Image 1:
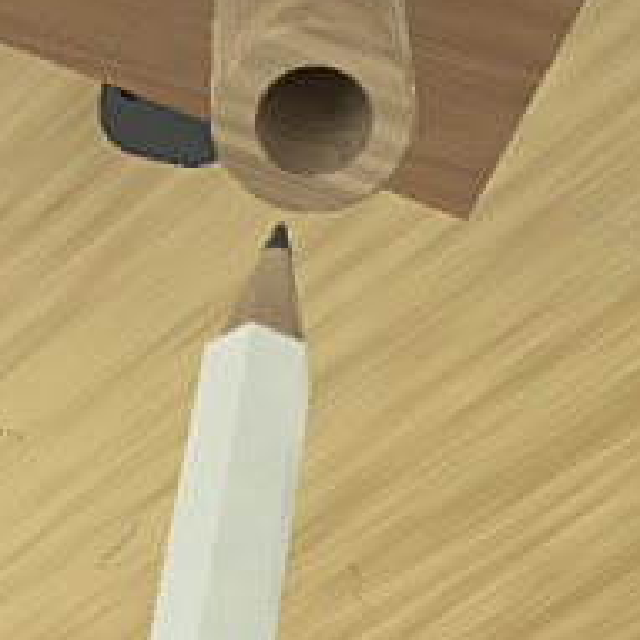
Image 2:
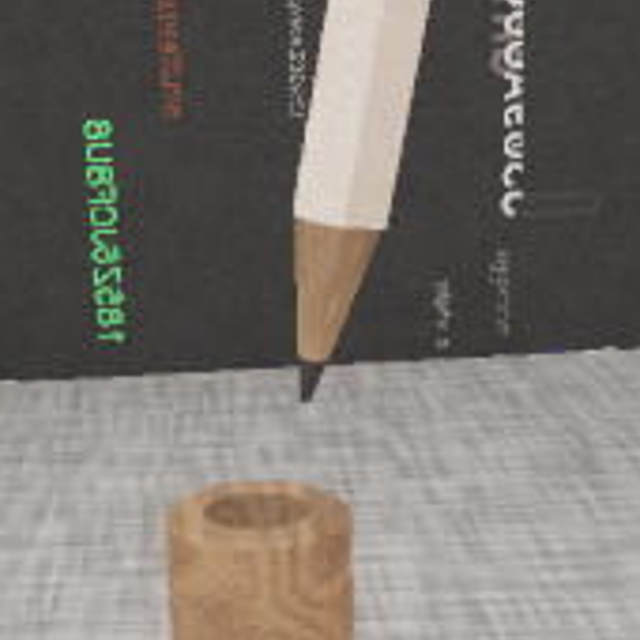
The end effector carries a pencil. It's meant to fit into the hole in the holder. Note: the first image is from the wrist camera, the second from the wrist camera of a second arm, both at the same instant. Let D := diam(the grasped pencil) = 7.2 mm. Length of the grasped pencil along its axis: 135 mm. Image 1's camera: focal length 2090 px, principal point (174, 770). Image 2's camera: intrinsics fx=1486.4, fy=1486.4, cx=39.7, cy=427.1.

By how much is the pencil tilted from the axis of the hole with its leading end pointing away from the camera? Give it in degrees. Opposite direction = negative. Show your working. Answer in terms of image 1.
Leading end at (281, 227)
30 mm back along its center line: (226, 558)
If it were straight, that would be at (287, 495)
The difference has a component of 67.2 px further from the camera
At about 14.37 px/mm, that's 67.2 / 14.37 = 4.7 mm
Its rear end leans asin(4.7 / 30) = 9° that way, so its leading end points nearer to the camera
Final answer: -9
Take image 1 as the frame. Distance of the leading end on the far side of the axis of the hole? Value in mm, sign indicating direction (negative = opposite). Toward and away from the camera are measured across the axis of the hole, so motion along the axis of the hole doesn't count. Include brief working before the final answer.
Image 1: leading end at (281, 227), hole at (313, 122)
Image 2: leading end at (305, 401), hole at (256, 510)
Let g be the gap along the axis, d the offset away from image 1's camera, and s the offset to the right in image 1
s ≈ -2.4 mm
In image 1 it looks 6.4 mm out along the axis: 0.44 g + 0.9 d + 0.02 s = 6.4
In image 2 it looks 7.8 mm out along the axis: 0.94 g + 0.16 d + 0.31 s = 7.8
Solving: g = 8.6 mm, d = 3.0 mm
Final answer: 3.0
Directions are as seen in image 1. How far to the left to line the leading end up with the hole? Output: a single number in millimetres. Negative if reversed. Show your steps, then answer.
Leading end at (281, 227), hole at (313, 122)
Gap along the axis ≈ 8.6 mm
Pushed straight in, it lands at (279, 165)
Its miss has a component of 35.6 px to the left
Scale that way ≈ 14.68 px/mm
Offset = 35.6 / 14.68 = 2.4 mm
Final answer: -2.4
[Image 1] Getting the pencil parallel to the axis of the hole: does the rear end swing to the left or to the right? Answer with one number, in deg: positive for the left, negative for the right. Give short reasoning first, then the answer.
Leading end at (281, 227)
30 mm back along its center line: (226, 558)
If it were straight, that would be at (287, 495)
The difference has a component of 64.5 px to the left
At about 17.77 px/mm, that's 64.5 / 17.77 = 3.6 mm
Its rear end leans asin(3.6 / 30) = 7° that way, so its leading end points to the right
Final answer: -7
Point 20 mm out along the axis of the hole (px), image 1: (321, 272)
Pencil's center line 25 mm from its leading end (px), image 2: (368, 52)
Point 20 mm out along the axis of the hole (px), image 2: (246, 248)
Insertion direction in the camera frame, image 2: [0.08, 0.95, 0.29]
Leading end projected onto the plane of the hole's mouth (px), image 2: (308, 512)
